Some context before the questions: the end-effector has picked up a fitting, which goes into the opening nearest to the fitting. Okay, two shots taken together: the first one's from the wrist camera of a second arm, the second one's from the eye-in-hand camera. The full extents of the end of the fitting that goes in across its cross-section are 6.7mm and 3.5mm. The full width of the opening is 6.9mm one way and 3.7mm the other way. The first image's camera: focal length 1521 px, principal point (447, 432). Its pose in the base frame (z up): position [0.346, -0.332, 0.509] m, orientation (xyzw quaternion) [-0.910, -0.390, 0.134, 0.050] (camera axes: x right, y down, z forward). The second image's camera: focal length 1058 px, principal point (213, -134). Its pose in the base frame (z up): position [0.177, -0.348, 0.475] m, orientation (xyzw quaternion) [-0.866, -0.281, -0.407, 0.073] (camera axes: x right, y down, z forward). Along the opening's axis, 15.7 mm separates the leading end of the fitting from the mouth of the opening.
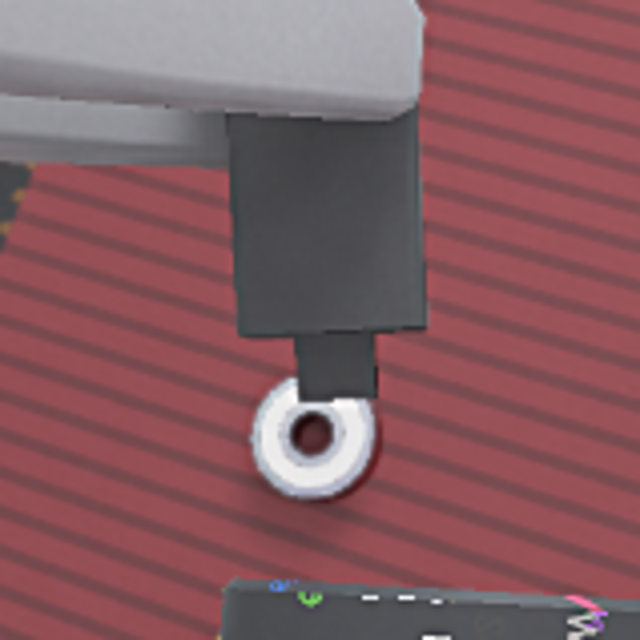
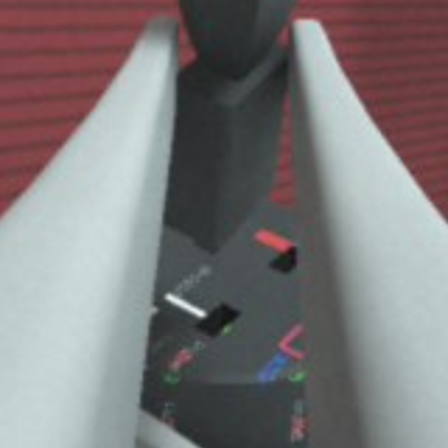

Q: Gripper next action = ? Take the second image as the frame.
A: Tilt the fitting's back end 3 degrees left and 9 degrees away from the camera, pivoting on its leading end. Turn it 6 degrees clockwise, as seen from its back end. Move the fitting 3.3 mm away from the camera. Then guide it straight in.

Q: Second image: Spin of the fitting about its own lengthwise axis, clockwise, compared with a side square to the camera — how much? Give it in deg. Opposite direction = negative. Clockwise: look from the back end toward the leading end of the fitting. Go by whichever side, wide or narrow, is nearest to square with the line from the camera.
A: +28

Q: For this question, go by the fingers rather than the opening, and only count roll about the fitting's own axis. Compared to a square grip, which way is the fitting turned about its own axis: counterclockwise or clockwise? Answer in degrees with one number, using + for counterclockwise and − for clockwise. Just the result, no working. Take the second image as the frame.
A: -30

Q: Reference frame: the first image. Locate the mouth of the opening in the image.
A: (364, 586)

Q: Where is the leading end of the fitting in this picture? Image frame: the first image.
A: (338, 401)

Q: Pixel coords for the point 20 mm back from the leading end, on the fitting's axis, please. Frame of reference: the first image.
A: (326, 168)

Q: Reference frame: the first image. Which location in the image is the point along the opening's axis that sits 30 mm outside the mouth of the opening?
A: (385, 244)

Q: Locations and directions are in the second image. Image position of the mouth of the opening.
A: (217, 320)

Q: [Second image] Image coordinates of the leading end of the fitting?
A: (216, 236)

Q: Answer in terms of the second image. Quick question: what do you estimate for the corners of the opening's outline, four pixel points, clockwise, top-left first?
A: (192, 327), (222, 302), (242, 312), (213, 338)

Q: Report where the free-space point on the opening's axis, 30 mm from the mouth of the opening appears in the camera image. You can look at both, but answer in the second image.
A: (222, 129)

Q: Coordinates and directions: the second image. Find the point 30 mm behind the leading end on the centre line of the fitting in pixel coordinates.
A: (234, 49)

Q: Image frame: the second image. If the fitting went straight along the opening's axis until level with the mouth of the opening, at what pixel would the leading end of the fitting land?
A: (214, 335)

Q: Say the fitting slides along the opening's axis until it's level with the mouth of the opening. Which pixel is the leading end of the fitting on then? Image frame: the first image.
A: (326, 583)

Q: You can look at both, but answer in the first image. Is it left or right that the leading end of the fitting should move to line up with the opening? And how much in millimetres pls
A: Right, 3.2 mm
